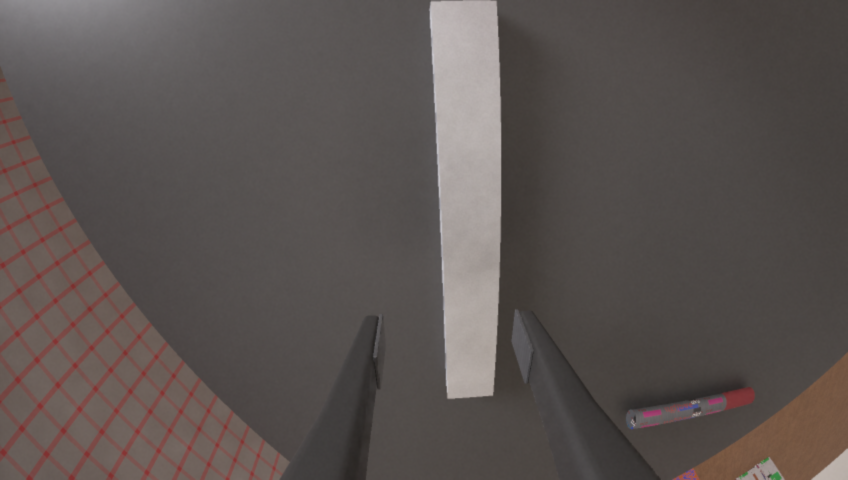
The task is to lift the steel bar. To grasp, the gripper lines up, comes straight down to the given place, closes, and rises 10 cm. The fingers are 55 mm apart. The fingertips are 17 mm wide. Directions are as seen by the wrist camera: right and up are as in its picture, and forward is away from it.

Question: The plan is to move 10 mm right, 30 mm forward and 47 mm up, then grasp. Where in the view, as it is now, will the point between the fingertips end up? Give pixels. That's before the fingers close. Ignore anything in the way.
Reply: [465, 220]

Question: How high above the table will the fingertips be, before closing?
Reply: 9 mm

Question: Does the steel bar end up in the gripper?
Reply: Yes

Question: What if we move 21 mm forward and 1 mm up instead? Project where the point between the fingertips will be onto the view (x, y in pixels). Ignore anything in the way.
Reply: [446, 317]

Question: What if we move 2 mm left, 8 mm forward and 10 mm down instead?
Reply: [442, 346]

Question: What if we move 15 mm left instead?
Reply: [413, 328]
